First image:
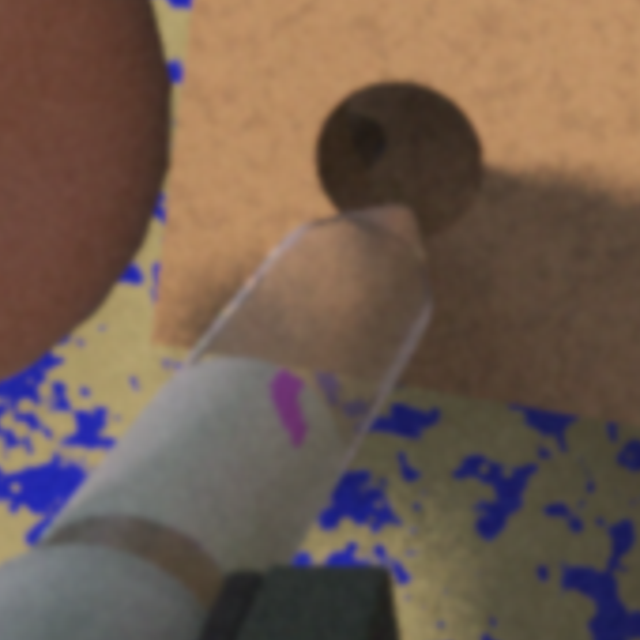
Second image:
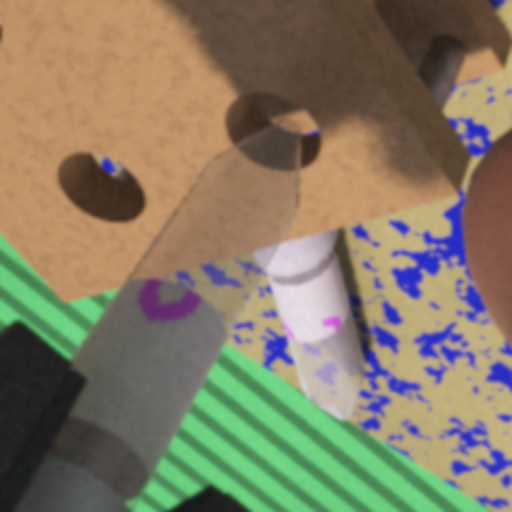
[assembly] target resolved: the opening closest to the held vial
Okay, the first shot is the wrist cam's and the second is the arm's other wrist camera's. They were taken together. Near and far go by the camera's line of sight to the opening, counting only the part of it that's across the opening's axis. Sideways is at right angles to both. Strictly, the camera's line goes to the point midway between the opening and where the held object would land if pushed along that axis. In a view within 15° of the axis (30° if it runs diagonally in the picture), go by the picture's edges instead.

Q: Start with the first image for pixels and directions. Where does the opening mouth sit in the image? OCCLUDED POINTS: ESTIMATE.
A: (399, 161)
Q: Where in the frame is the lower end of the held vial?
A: (396, 222)
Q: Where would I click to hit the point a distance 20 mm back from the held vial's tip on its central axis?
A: (276, 397)
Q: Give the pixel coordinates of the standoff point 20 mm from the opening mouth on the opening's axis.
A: (281, 321)
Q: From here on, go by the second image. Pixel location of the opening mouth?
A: (272, 132)
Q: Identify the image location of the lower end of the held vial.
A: (289, 127)
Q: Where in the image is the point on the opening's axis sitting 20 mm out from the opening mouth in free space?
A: (179, 278)
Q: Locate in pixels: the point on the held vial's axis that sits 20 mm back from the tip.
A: (197, 276)
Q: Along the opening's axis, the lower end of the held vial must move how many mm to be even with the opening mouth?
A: 1.3 mm
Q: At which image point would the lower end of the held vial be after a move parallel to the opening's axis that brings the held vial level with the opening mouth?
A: (294, 119)
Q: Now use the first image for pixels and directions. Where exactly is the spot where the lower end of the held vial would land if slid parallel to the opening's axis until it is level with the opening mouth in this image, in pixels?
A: (402, 213)
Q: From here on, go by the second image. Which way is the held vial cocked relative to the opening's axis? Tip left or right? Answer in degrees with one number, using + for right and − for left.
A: 0
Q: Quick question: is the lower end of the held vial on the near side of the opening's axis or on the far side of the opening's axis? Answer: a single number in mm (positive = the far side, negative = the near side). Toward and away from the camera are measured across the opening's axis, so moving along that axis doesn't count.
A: -3.5
